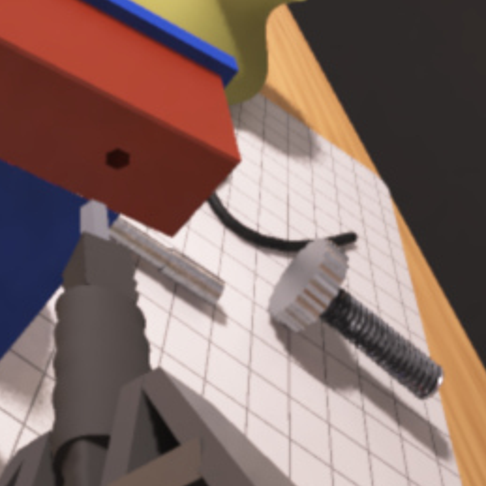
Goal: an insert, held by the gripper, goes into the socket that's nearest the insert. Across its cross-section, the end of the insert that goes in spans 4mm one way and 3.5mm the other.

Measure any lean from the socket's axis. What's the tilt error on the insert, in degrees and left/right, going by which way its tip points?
3° left

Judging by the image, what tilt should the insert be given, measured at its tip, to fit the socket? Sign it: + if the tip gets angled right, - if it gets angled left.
3°

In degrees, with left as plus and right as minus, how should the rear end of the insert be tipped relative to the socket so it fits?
+3°

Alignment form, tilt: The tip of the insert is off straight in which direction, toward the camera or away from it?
The tip is off straight by 14° away from the camera.

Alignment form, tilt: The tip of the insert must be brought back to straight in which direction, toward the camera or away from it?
The tip must be brought back 14° toward the camera.

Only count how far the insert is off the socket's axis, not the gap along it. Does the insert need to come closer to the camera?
No.

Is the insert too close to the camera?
Yes.

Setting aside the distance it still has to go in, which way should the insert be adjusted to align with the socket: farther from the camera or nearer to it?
Farther

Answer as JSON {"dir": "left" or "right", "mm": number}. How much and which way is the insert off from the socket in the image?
{"dir": "left", "mm": 3.4}

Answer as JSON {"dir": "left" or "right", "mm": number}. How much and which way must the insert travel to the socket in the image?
{"dir": "right", "mm": 3.4}

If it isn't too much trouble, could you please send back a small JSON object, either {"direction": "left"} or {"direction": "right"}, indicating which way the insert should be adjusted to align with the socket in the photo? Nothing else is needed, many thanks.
{"direction": "right"}
